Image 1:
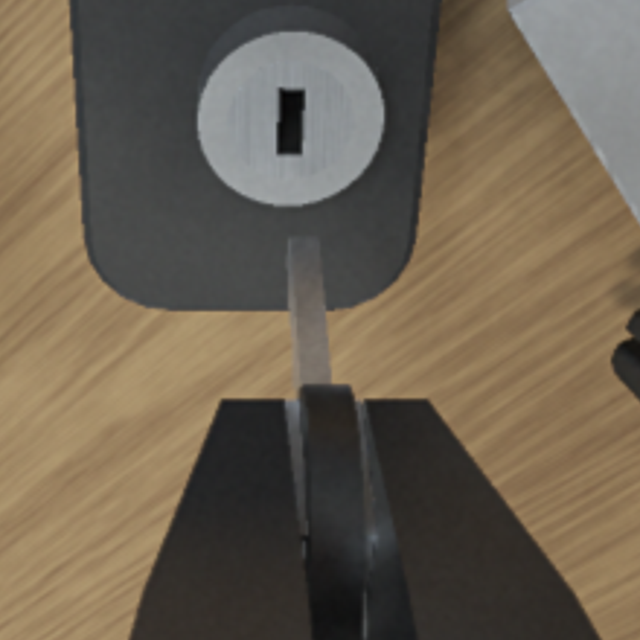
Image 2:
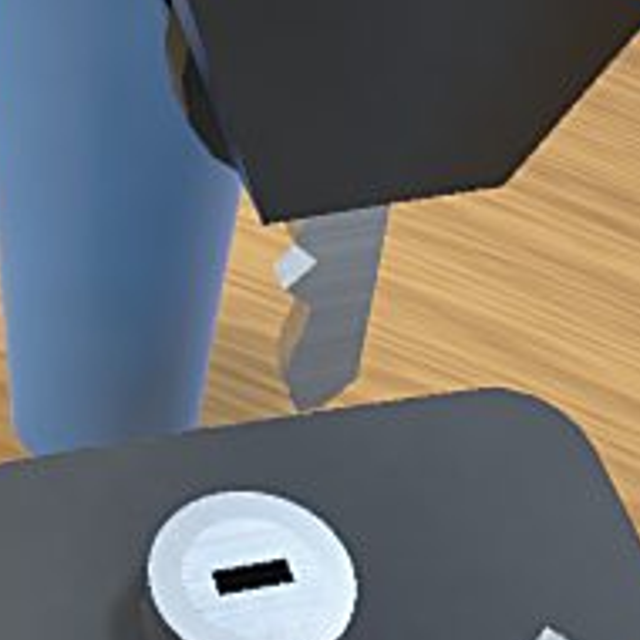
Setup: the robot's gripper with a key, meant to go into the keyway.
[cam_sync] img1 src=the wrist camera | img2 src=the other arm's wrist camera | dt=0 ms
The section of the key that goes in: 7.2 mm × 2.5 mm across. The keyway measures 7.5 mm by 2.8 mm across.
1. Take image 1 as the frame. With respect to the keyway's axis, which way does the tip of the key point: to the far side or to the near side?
near side
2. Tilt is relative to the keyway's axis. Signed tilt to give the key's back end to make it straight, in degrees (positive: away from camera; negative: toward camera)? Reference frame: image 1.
-5°
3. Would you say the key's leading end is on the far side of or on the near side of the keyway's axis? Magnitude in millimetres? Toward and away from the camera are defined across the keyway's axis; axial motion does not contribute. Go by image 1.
0 mm
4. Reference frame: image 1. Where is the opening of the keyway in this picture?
[290, 122]
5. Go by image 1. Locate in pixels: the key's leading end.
[301, 250]
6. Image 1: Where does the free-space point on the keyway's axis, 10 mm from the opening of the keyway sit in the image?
[294, 167]
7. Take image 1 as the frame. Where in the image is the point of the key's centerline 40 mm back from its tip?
[326, 573]
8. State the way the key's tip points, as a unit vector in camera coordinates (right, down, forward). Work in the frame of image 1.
[0.00, -0.72, 0.70]
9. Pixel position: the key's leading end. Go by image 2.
[304, 397]
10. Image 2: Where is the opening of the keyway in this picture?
[252, 576]
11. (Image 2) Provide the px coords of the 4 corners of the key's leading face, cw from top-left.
[286, 388], [312, 383], [322, 407], [296, 412]
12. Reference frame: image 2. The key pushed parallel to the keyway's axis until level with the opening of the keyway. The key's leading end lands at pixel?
[254, 576]
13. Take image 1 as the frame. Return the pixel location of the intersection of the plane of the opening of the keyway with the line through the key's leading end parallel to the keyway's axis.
[290, 121]
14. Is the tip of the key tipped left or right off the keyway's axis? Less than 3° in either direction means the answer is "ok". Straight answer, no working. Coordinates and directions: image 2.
right
